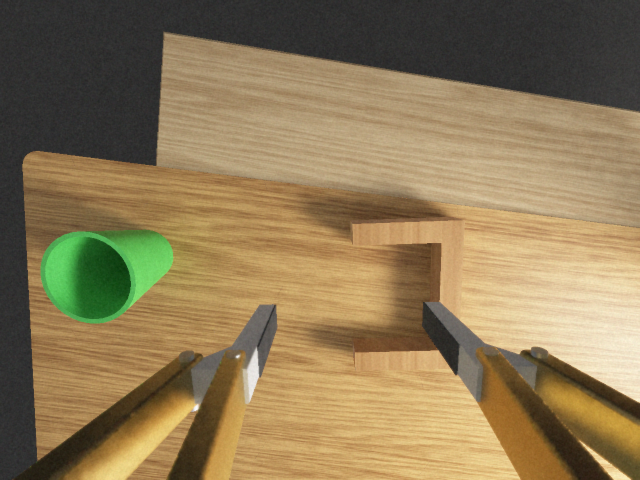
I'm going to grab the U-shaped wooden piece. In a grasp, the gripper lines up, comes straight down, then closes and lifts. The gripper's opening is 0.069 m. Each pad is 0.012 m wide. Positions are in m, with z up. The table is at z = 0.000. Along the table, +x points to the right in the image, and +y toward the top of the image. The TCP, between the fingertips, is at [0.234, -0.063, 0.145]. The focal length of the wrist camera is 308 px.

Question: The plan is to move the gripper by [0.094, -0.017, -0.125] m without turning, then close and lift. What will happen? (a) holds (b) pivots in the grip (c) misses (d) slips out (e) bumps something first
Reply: a
